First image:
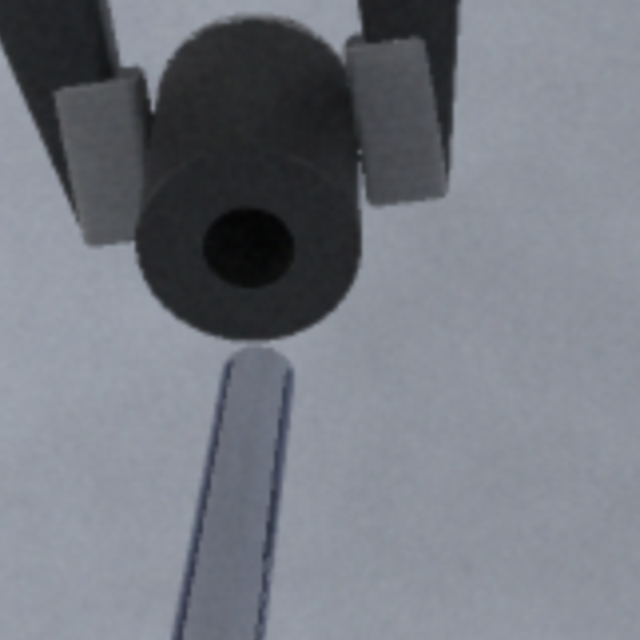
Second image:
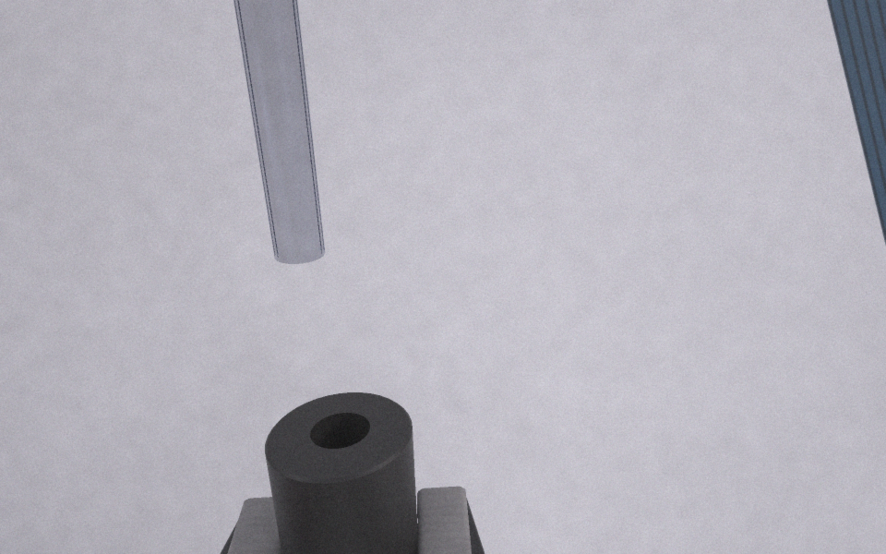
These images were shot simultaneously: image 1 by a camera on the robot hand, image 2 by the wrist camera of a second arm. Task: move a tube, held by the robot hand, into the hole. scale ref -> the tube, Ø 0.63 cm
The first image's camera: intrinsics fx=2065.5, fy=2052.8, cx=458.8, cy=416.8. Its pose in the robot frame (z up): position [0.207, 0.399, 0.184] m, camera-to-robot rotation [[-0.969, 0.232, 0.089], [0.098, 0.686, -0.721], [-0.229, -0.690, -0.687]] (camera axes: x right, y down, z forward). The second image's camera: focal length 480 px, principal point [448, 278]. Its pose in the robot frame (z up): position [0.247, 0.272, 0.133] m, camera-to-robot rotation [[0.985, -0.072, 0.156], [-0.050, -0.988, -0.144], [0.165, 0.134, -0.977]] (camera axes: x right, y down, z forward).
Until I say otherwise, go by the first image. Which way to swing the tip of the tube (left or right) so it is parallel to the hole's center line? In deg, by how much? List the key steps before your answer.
Tip at [257, 379]
30 mm back along its center line: [230, 557]
If it were straight, that would be at [247, 596]
The difference has a component of 19.0 px left
At about 13.71 px/mm, that's 19.0 / 13.71 = 1.4 mm
Its rear end leans asin(1.4 / 30) = 3° that way, so its tip points right
=> Left, 3°
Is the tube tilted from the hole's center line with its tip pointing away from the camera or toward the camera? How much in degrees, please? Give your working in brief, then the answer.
If it were straight, the tube would be seen about 33° from end-on
It's seen about 26° from end-on
Its rear end leans 33 - 26 = 7° toward the camera, so its tip points away from the camera
=> Away, 7°
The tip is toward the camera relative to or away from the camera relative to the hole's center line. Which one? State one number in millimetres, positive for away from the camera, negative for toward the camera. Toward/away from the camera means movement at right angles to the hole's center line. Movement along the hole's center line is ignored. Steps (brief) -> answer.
The first image: tip at [257, 379], hole at [248, 248]
The second image: tip at [300, 254], hole at [340, 429]
Let g be the gap along the axis, d the offset away from the first image's camera, and s the offset to the right in the first image
s ≈ 1.5 mm
In the first image it looks 11.2 mm out along the axis: 0.48 g + 0.88 d - 0.01 s = 11.2
In the second image it looks 22.5 mm out along the axis: 0.82 g + 0.51 d + 0.24 s = 22.5
Solving: g = 28.9 mm, d = -3.0 mm
=> -3.0
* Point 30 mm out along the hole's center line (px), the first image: [238, 416]
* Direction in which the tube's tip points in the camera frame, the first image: [-0.02, -0.45, 0.89]
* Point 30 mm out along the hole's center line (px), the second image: [320, 240]
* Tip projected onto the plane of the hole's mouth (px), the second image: [322, 442]
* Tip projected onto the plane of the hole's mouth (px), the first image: [265, 220]
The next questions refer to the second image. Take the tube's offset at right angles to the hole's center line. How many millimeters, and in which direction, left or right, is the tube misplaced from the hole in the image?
2.8 mm, left
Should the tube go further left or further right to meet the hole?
right
